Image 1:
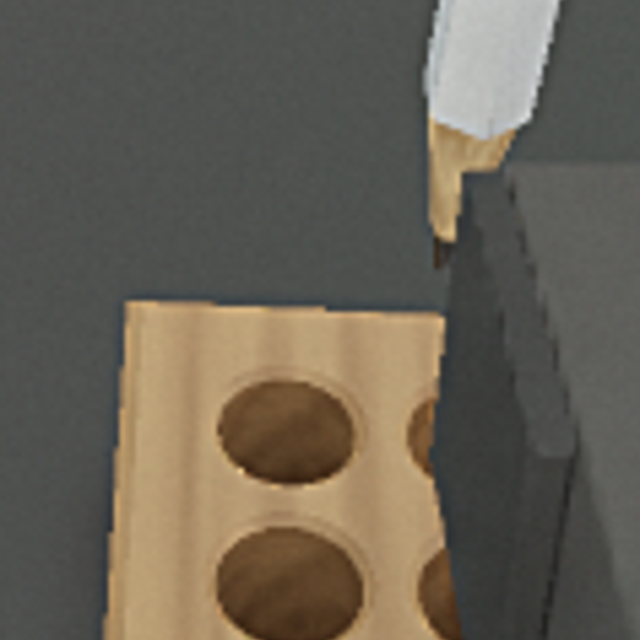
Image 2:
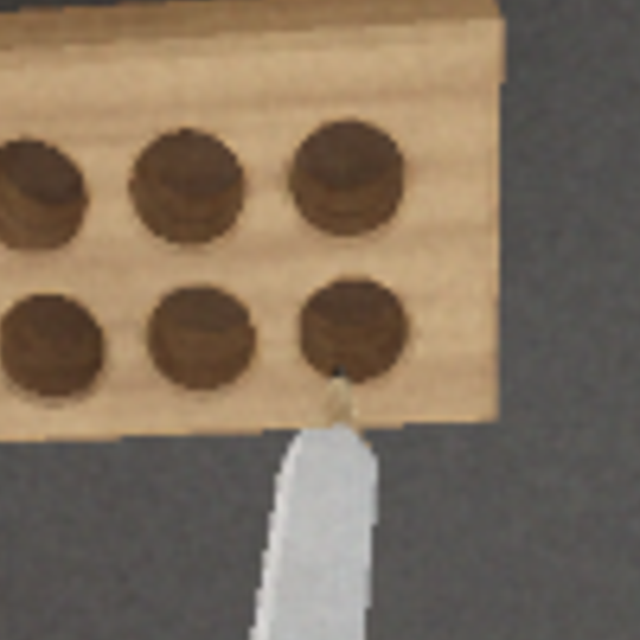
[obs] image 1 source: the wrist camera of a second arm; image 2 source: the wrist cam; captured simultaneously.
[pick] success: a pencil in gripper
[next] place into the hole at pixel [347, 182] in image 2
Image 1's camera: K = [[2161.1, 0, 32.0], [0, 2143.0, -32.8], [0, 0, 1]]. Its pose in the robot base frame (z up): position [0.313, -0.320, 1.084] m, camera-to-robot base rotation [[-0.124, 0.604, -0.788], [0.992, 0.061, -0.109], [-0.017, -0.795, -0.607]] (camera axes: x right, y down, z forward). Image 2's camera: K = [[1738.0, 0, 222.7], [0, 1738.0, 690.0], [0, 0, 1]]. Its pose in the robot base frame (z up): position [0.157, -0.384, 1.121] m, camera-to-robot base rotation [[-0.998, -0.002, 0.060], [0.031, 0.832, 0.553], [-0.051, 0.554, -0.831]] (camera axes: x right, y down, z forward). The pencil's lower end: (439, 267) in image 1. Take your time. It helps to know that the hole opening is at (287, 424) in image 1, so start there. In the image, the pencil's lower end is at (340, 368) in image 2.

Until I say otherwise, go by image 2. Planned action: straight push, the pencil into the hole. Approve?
No. Tilt the pencil's back end 3° right and 3° towards the camera, pivoting on its leading end. Move the pencil 13.7 mm towards the camera. Then guide it straight in.
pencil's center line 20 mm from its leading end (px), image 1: (470, 127)
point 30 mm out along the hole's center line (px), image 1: (303, 227)
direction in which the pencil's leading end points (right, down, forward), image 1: [-0.02, 0.75, 0.66]
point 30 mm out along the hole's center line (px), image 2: (349, 265)
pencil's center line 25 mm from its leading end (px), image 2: (328, 471)
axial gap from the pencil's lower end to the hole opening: 26.7 mm
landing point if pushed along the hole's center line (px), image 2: (339, 286)
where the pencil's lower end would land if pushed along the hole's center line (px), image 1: (415, 441)
